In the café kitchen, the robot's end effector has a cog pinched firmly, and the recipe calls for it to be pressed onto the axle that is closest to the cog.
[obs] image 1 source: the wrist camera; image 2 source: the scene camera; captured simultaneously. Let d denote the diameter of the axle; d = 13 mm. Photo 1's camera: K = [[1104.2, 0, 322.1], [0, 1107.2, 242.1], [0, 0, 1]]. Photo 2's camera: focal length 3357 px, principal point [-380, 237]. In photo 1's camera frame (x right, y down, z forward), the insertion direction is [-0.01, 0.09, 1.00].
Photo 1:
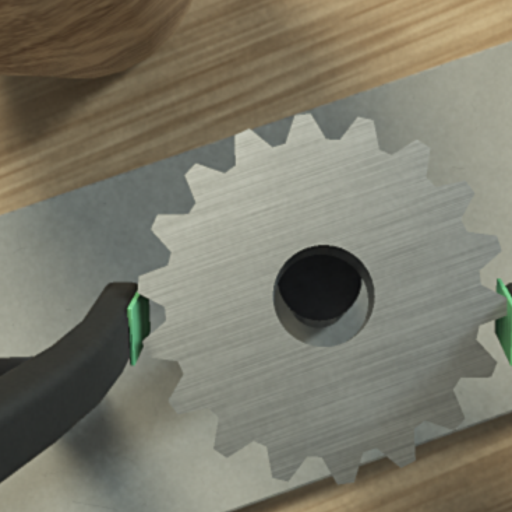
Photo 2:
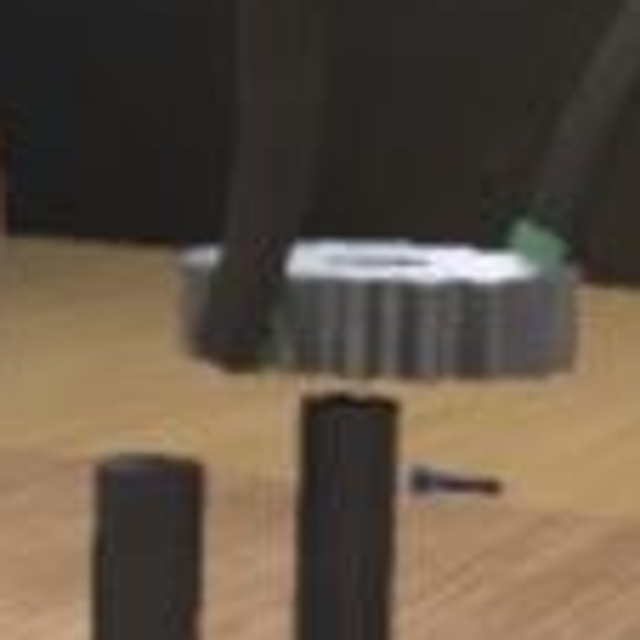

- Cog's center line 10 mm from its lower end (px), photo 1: [323, 297]
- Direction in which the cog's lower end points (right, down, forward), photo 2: [-0.02, 1.00, 0.09]
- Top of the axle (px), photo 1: [319, 277]
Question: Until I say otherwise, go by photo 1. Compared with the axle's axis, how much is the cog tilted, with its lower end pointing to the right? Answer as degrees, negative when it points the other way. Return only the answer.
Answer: -1
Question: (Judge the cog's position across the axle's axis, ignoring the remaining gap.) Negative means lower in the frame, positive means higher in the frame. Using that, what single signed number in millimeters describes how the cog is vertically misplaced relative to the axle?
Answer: -3.8 mm
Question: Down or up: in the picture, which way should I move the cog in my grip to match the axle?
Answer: up
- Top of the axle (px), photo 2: [349, 400]
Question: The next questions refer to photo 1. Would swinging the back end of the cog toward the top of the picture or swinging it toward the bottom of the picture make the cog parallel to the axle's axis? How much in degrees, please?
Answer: 1° down
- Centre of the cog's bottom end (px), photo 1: [321, 301]
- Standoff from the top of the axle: 5.9 mm
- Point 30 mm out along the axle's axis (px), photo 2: [357, 171]
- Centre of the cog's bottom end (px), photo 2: [374, 359]
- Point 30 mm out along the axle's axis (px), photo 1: [320, 263]
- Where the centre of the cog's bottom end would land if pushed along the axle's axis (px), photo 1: [320, 303]
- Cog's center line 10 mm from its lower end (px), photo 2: [377, 282]
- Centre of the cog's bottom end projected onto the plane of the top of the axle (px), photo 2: [373, 403]
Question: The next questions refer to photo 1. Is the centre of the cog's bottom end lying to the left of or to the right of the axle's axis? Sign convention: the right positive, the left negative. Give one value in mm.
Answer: 0.2
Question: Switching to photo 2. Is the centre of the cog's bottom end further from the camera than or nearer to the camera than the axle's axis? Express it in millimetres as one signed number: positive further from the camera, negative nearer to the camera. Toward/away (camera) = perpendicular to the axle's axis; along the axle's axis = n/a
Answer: -2.4
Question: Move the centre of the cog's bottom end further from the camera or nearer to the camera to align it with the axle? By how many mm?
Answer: 2.4 mm further
